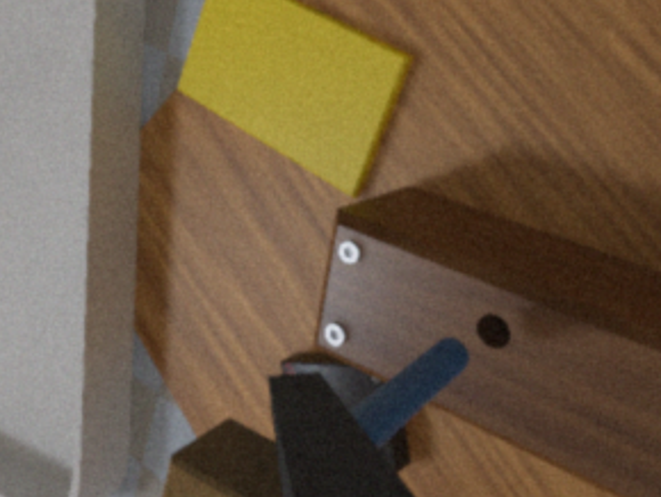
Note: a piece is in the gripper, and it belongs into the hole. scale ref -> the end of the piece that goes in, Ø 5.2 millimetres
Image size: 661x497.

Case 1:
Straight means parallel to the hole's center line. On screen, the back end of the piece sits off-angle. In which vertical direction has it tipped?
Up
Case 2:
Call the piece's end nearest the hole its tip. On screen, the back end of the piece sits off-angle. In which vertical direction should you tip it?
Down
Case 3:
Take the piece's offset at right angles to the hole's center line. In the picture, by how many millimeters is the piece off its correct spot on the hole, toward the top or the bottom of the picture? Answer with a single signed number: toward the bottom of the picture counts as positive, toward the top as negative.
+1.1 mm
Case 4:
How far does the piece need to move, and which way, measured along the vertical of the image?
1.1 mm toward the top
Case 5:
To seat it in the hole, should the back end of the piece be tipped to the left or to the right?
left
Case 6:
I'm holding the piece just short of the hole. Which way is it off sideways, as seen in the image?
Left.
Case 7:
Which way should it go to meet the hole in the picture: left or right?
Right
